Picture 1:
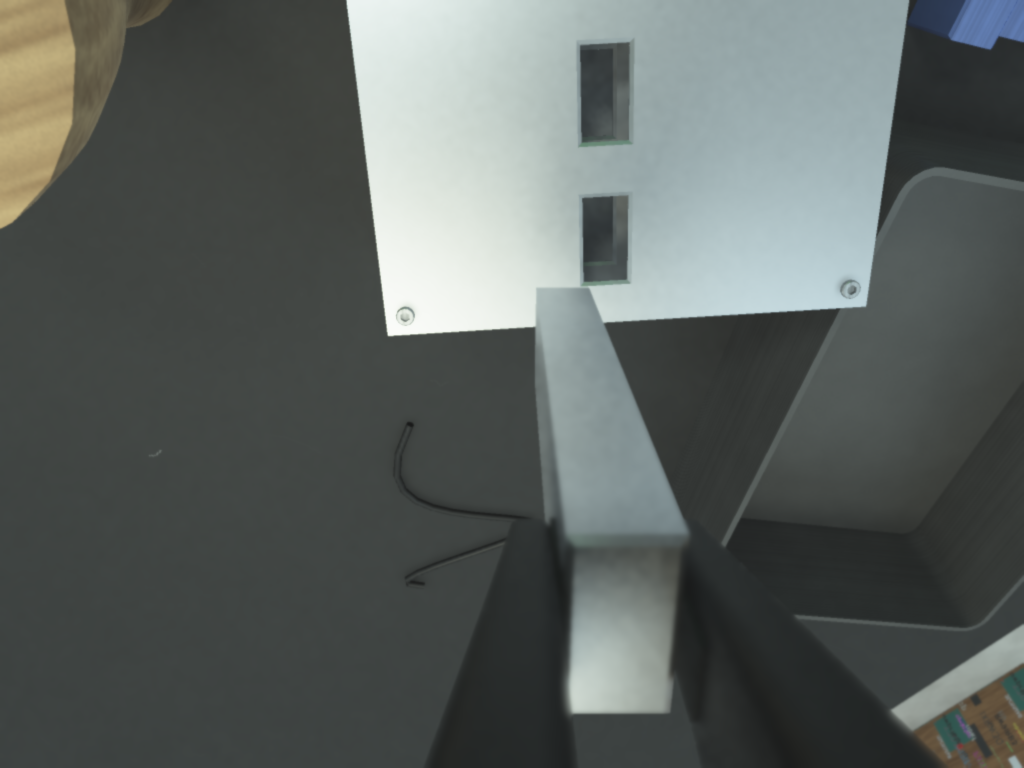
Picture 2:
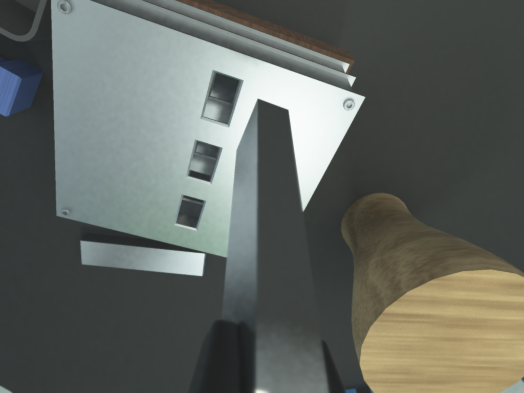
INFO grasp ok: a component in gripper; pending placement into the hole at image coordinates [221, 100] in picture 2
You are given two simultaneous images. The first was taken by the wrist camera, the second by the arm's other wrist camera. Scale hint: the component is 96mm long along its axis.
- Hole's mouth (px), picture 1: [605, 240]
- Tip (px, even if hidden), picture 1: [561, 334]
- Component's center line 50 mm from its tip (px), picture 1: [580, 431]
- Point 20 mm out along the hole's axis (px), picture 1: [618, 255]
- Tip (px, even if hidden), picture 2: [261, 129]
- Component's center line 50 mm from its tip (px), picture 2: [262, 225]
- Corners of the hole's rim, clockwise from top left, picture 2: [214, 72], [241, 81], [227, 125], [202, 117]
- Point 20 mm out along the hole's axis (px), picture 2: [215, 120]
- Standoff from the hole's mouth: 40.4 mm
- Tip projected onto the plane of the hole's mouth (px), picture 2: [264, 86]
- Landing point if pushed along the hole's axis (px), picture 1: [546, 289]
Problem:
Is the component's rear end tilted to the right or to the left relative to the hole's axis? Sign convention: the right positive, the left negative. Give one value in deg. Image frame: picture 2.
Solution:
2.2
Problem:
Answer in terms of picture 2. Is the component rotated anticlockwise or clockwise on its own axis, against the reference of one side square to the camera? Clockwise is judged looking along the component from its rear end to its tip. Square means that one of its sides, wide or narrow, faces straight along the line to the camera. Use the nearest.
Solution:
Clockwise
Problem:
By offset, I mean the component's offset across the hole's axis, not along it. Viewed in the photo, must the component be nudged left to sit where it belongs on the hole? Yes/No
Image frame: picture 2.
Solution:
Yes
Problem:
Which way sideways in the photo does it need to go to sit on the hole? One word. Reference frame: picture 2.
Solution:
left
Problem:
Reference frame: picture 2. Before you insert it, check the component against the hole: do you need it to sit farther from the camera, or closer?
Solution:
Farther
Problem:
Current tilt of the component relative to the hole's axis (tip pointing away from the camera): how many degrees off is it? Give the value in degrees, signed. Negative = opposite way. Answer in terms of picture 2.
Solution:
-0.7
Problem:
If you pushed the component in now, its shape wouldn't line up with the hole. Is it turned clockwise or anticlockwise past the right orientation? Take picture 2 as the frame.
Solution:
It's turned clockwise past it.
